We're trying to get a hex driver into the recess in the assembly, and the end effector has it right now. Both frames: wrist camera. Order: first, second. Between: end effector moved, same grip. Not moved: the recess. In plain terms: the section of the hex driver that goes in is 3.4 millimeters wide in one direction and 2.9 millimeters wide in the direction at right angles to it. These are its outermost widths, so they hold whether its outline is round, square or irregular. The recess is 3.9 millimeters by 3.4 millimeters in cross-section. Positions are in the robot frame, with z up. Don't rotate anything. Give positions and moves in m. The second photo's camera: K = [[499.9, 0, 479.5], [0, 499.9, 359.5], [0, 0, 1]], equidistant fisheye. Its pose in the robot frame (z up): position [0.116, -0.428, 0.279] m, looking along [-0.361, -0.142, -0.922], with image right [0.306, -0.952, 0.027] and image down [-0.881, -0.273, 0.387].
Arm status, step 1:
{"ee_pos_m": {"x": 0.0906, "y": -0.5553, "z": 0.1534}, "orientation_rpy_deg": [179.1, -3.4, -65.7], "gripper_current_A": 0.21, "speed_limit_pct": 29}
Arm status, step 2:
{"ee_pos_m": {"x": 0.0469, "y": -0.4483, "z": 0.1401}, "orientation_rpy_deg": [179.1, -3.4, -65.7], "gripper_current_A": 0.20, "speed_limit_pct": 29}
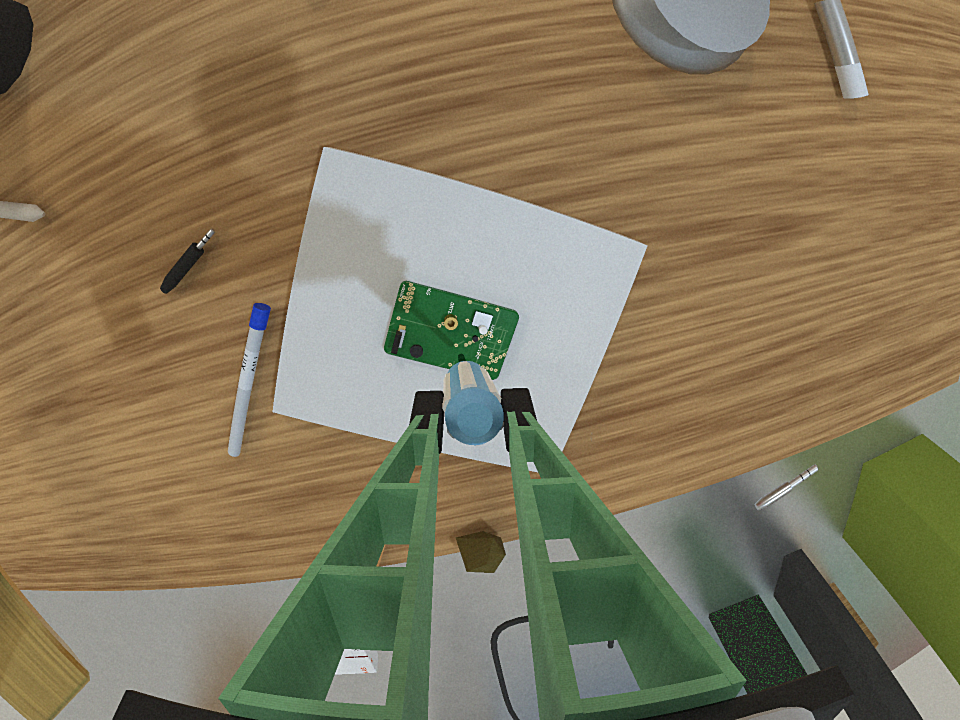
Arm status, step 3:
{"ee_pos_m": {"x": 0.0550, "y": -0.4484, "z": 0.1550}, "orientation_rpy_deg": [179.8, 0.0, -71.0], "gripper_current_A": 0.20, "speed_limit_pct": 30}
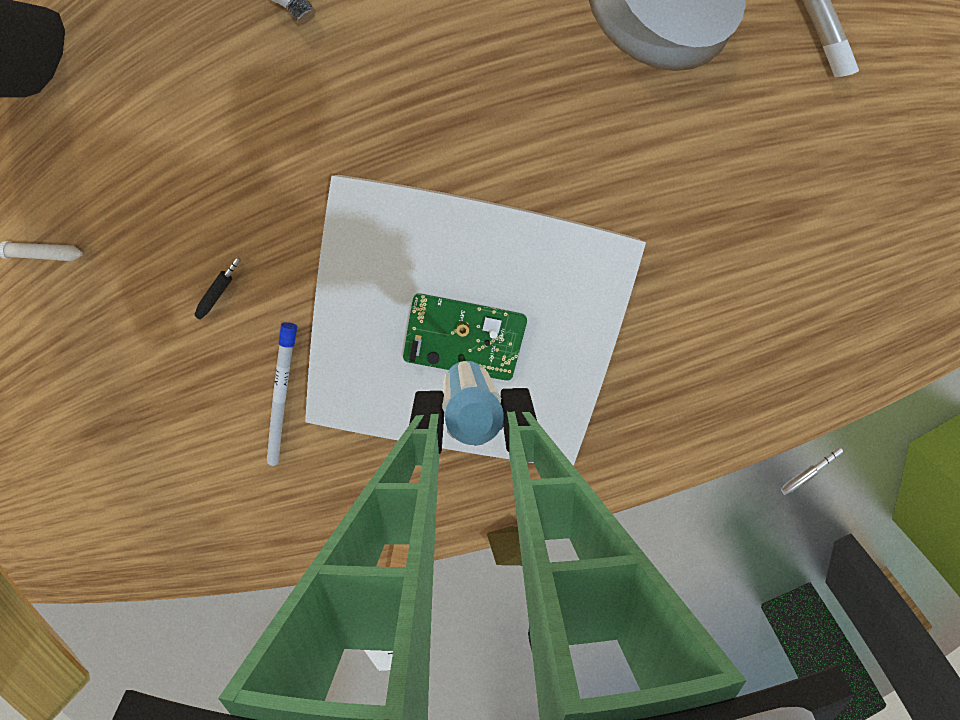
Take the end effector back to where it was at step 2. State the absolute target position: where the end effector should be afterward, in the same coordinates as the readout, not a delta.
{"x": 0.0469, "y": -0.4483, "z": 0.1401}
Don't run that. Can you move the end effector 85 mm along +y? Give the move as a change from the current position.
{"x": 0.0000, "y": 0.0850, "z": 0.0000}
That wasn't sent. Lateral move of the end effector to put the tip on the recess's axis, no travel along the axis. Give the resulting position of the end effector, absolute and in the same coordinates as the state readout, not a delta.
{"x": 0.0604, "y": -0.4475, "z": 0.1550}
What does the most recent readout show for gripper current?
0.20 A
